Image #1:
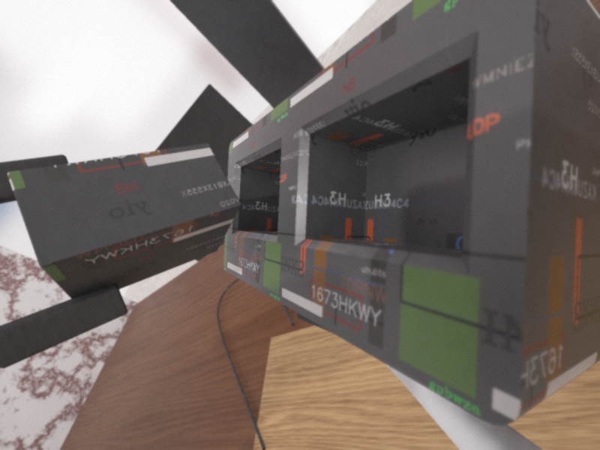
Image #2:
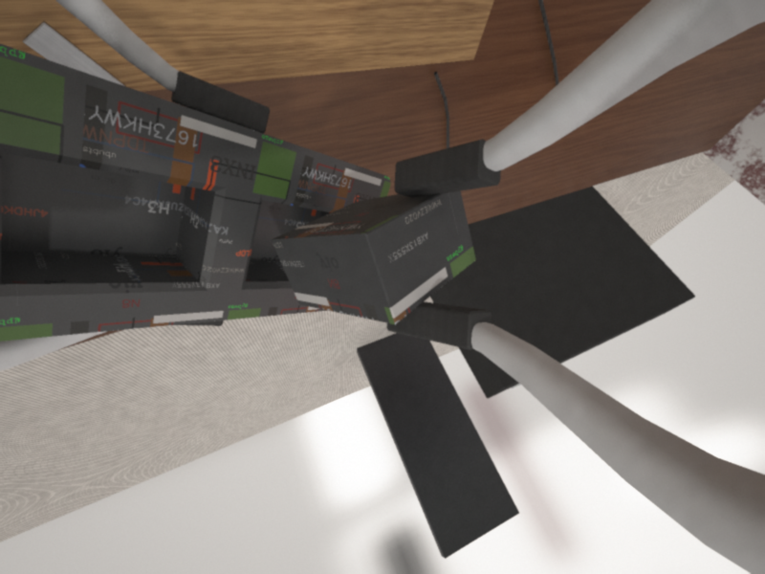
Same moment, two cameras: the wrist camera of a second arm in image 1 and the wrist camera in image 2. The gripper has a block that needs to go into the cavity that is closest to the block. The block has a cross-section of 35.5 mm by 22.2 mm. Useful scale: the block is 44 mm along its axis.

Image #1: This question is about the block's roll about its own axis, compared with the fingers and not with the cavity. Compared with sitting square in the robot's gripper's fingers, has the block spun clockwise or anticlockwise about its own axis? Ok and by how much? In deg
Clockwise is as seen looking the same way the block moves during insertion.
anticlockwise, 28 degrees

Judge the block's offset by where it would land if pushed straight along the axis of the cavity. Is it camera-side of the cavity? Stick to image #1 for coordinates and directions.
Yes.

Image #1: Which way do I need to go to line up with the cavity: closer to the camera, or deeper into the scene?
Deeper into the scene.

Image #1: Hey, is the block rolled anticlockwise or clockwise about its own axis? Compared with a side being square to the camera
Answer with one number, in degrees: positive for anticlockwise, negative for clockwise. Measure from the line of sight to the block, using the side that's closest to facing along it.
25

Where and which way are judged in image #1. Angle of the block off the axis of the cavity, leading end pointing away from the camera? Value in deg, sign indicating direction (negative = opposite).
9

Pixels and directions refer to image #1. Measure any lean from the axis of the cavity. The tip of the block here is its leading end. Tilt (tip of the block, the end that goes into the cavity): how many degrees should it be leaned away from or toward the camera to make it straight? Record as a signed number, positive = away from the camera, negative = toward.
-9°

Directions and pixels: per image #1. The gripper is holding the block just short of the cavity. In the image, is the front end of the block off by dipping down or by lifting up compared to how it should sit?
up

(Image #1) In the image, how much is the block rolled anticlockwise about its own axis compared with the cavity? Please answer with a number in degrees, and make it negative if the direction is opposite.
28

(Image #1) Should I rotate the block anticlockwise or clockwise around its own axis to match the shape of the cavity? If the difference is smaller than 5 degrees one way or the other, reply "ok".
clockwise
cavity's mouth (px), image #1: (252, 195)
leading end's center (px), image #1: (213, 203)
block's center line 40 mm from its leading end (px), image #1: (67, 244)
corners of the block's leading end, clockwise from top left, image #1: (208, 143), (242, 204), (217, 250), (193, 202)
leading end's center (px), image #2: (329, 250)
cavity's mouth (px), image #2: (308, 248)
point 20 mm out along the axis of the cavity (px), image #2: (342, 268)
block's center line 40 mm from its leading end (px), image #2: (418, 249)
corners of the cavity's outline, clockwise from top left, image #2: (265, 201), (358, 218), (339, 282), (247, 284)
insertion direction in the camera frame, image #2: [-0.70, -0.40, 0.59]
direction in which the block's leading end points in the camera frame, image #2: [-0.68, -0.06, 0.73]
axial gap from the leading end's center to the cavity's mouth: 15.0 mm
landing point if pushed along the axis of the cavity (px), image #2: (303, 235)
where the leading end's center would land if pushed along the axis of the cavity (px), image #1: (254, 206)
